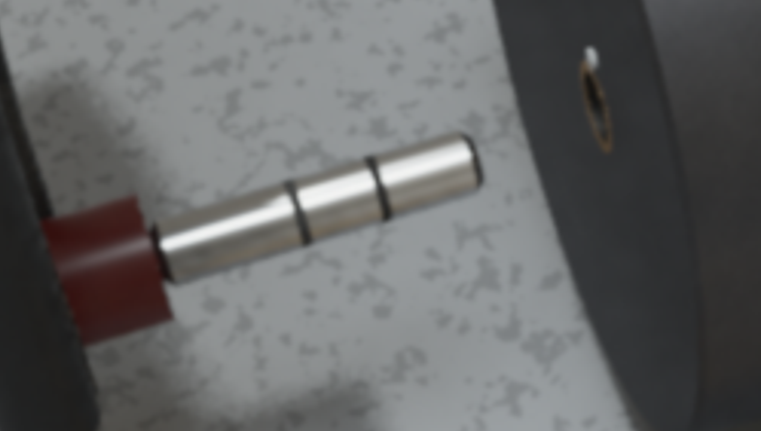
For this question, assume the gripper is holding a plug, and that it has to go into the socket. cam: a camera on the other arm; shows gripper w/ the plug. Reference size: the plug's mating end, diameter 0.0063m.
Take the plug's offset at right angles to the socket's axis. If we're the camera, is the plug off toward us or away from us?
away from us
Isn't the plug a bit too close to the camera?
No
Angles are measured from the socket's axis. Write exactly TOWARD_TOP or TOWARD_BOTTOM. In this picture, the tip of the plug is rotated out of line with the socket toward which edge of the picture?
TOWARD_TOP
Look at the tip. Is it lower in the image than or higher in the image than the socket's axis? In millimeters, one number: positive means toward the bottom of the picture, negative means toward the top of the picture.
+2
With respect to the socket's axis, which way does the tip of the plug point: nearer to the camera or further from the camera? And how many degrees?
0 degrees
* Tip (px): [476, 159]
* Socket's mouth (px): [596, 107]
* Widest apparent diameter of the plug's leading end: 48 px
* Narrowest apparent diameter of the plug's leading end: 7 px
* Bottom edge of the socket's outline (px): [606, 144]
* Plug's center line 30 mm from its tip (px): [155, 256]
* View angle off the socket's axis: 79 degrees
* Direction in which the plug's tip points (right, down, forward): [0.93, -0.29, 0.23]
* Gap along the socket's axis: 11 mm
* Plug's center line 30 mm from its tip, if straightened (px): [152, 245]
